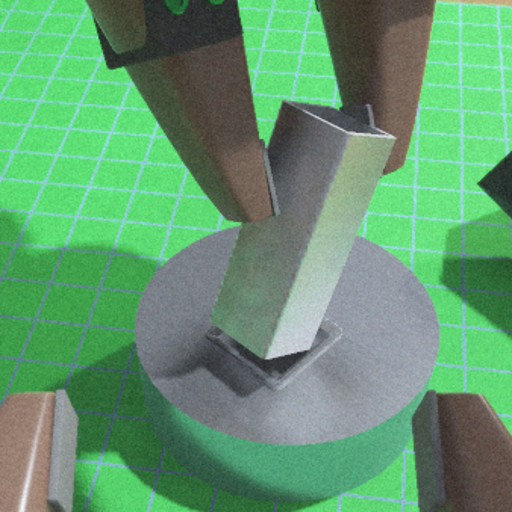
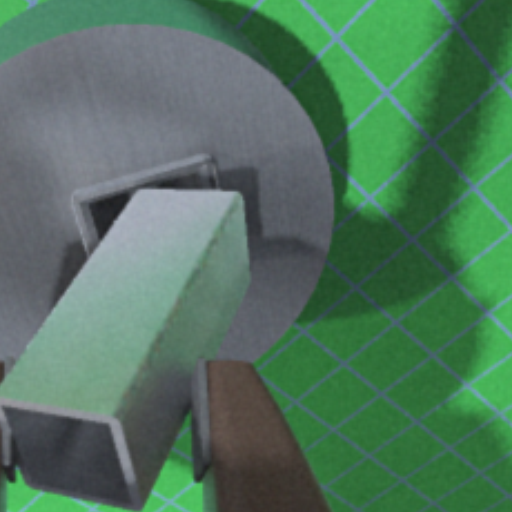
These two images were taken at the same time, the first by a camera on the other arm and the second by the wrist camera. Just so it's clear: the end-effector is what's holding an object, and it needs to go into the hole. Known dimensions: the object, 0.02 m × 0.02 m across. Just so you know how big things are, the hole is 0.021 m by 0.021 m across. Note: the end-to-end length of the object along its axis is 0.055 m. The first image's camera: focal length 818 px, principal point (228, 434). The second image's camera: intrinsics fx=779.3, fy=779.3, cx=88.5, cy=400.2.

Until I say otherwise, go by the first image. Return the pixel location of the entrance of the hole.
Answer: (273, 331)
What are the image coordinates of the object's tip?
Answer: (260, 334)
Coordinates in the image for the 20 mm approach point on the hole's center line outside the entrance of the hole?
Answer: (276, 275)
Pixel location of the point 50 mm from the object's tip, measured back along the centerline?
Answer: (332, 140)
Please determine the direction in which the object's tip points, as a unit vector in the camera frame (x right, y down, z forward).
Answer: [-0.30, 0.80, 0.51]
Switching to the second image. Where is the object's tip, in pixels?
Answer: (193, 238)
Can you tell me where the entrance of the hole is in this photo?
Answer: (156, 240)
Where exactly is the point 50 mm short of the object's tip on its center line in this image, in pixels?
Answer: (81, 432)
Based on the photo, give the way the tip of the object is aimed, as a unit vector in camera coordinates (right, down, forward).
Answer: [0.41, -0.69, 0.60]
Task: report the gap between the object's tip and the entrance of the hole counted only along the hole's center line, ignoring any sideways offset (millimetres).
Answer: 5 mm
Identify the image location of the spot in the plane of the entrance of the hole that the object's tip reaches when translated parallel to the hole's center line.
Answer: (189, 225)
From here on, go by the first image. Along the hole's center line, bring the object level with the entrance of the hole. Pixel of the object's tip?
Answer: (259, 348)
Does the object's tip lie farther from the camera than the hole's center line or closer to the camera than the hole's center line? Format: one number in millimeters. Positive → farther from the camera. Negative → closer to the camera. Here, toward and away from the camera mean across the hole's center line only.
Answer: -6
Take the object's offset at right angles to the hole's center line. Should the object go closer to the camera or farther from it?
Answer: Farther
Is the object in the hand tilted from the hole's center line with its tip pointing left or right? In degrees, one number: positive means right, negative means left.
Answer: -16.8
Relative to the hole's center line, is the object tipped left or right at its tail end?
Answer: Right
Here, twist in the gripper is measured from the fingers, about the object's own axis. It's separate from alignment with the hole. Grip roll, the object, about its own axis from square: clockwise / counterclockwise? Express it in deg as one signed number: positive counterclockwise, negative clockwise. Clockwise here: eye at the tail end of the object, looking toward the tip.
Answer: 13.6
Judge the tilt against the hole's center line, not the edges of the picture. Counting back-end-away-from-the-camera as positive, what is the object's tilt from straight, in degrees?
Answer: 23.0 degrees
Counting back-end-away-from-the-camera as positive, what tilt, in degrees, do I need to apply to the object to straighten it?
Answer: -23.0 degrees
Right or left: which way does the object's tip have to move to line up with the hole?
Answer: Right
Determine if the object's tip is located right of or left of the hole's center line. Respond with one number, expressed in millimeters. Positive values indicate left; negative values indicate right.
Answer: 3
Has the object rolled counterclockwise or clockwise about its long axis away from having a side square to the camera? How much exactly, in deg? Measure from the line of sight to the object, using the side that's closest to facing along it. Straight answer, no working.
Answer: Clockwise, 33.1°
